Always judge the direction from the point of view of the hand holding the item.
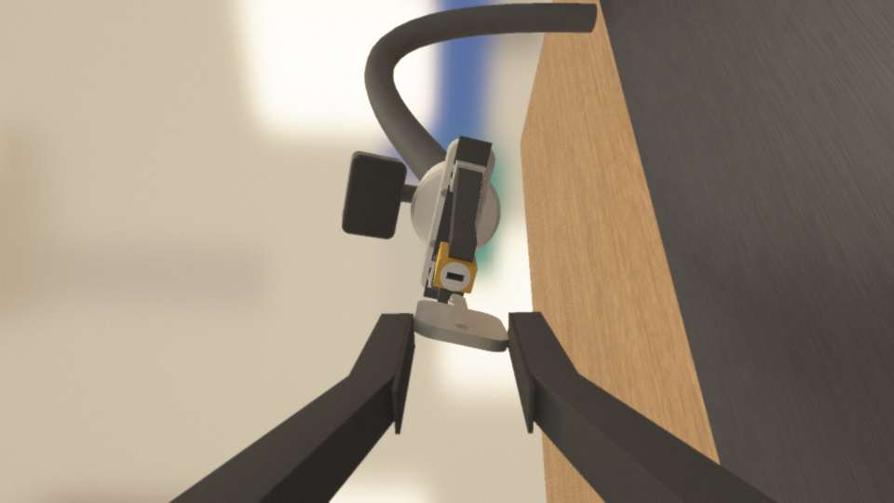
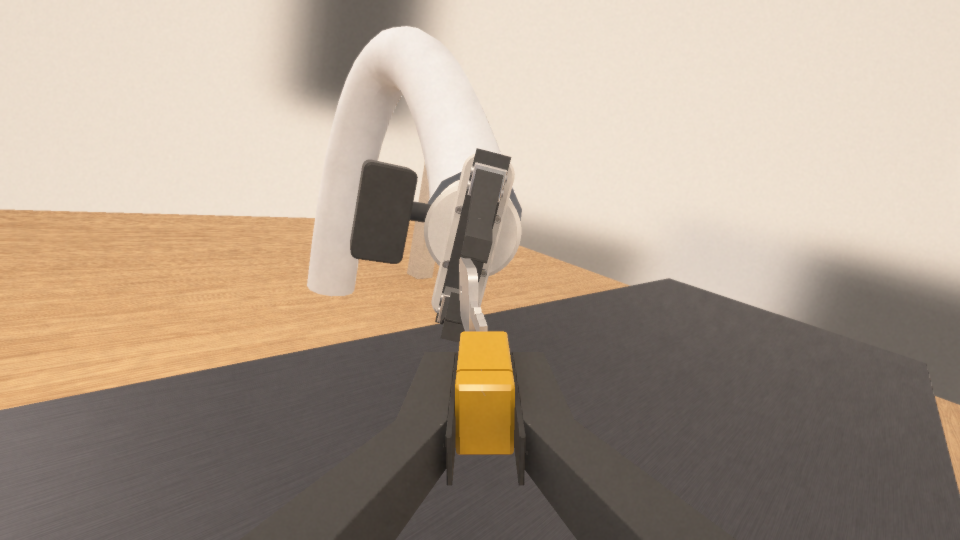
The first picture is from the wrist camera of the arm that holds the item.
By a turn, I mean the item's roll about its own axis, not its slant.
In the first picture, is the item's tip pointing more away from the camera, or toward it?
Away
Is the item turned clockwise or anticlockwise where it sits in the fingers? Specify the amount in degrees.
Clockwise, 14°
